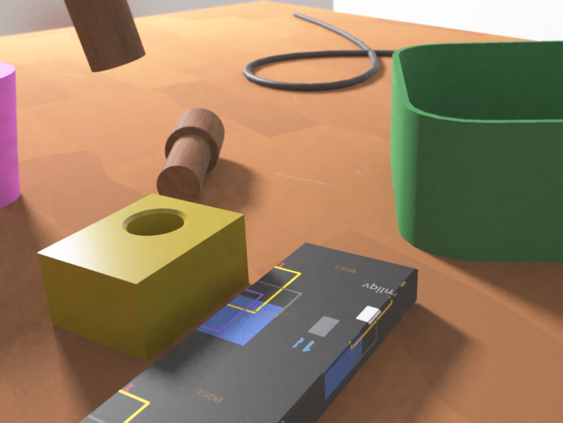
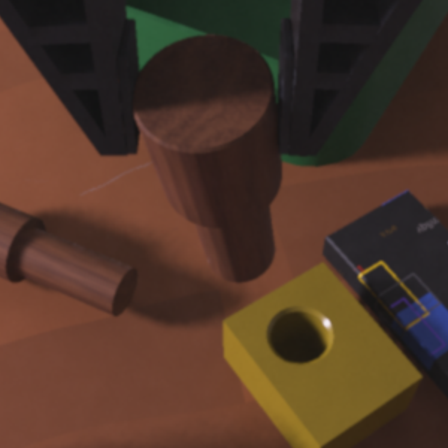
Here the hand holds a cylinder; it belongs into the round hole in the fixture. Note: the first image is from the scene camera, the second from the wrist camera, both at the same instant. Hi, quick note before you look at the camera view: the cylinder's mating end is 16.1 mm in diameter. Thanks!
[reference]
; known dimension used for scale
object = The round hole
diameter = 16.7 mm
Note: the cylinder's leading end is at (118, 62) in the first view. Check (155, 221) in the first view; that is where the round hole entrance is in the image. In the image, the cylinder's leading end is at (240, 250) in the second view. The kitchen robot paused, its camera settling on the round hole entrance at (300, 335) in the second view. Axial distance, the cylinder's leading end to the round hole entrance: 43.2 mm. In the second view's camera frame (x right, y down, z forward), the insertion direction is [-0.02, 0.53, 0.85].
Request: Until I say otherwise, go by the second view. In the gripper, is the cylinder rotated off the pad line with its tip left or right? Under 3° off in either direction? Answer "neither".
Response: right
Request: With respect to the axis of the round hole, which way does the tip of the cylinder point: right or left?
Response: right
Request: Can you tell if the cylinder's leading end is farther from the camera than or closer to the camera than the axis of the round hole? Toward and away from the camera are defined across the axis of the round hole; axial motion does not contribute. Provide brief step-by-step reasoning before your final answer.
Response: The second view: tip at (240, 250), round hole at (300, 335)
The first view: tip at (118, 62), round hole at (155, 221)
Let g be the gap along the axis, d the offset away from the second view's camera, and s the offset to the right in the second view
s ≈ -16.9 mm
In the second view it looks 17.2 mm out along the axis: 0.48 g + 0.87 d + 0.07 s = 17.2
In the first view it looks 46.2 mm out along the axis: 0.91 g + 0.04 d - 0.4 s = 46.2
Solving: g = 43.5 mm, d = -2.9 mm
=> closer
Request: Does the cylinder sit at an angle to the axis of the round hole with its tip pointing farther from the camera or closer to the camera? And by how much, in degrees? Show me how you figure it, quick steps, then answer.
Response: If it were straight, the cylinder would be seen about 35° from end-on
It's seen about 23° from end-on
Its tail end leans 35 - 23 = 12° closer to the camera, so its tip points farther from the camera
=> 12° farther
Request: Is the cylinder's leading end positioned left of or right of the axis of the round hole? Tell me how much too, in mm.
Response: 16.9 mm left
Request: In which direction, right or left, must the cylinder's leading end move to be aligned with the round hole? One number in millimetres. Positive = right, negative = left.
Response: 16.9
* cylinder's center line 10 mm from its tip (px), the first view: (106, 28)
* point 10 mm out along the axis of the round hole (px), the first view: (151, 189)
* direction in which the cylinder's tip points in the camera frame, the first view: [0.27, 0.88, 0.38]
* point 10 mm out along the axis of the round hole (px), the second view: (302, 317)
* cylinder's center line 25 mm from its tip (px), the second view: (229, 202)
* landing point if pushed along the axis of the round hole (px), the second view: (239, 338)
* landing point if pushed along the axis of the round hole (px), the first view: (137, 201)
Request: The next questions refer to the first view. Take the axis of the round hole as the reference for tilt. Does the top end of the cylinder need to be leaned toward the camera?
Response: Yes
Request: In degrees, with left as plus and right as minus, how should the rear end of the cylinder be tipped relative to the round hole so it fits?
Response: -13°
